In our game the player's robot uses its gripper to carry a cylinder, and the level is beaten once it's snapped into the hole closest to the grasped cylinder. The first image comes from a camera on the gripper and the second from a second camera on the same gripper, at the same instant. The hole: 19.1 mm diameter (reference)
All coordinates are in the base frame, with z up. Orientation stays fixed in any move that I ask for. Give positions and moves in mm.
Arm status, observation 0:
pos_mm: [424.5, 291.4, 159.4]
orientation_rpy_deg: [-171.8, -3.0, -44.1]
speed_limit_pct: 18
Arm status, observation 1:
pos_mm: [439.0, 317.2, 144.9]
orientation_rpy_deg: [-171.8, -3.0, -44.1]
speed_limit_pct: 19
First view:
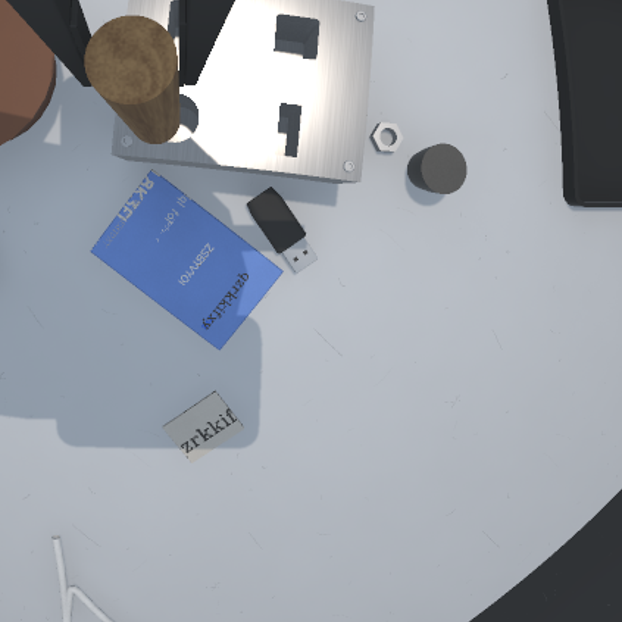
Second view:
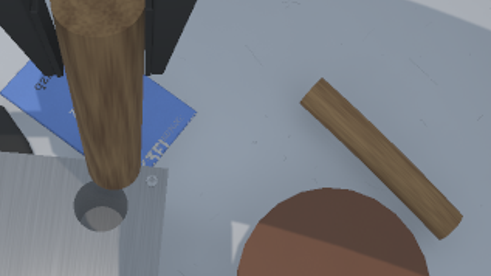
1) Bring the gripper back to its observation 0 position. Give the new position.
[424.5, 291.4, 159.4]
